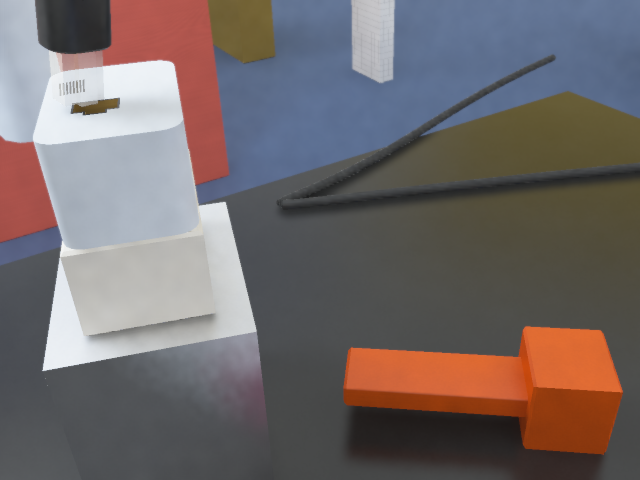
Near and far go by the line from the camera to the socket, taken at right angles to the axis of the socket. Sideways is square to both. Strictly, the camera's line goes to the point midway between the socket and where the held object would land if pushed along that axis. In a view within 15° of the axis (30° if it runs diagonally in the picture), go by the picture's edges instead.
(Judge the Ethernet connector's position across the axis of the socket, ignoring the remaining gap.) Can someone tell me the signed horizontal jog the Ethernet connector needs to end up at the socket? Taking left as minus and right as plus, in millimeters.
+4 mm

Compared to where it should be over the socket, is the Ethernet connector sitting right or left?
left

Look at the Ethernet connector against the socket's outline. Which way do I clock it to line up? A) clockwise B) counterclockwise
A

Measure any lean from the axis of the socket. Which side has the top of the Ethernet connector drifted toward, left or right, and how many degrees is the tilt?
Right, 10°

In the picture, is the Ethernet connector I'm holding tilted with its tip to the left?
Yes

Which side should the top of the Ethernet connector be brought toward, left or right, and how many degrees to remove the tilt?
Left, 10°
